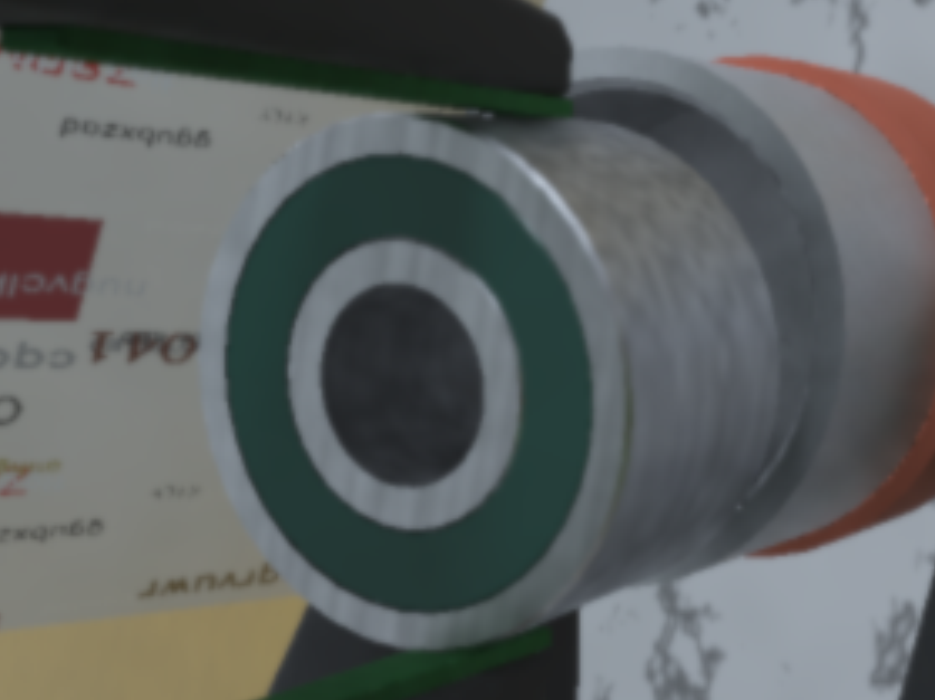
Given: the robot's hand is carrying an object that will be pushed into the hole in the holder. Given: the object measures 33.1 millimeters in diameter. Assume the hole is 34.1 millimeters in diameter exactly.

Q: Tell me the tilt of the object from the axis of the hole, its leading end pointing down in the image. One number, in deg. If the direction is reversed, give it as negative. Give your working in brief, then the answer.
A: Leading end at (576, 353)
10 mm back along its center line: (451, 376)
If it were straight, that would be at (451, 367)
The difference has a component of 9.1 px down in the image
At about 15.85 px/mm, that's 9.1 / 15.85 = 0.6 mm
Its rear end leans asin(0.6 / 10) = 3° that way, so its leading end points up in the image
So: -3
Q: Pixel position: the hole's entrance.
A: (606, 316)
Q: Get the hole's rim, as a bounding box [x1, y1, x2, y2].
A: [423, 88, 806, 545]
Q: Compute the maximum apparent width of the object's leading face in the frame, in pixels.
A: 468 px
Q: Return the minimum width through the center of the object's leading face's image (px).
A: 382 px
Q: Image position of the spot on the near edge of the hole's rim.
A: (806, 297)
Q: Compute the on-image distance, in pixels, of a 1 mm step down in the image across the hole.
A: 13.5
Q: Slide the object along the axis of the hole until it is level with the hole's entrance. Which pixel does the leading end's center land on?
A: (622, 348)
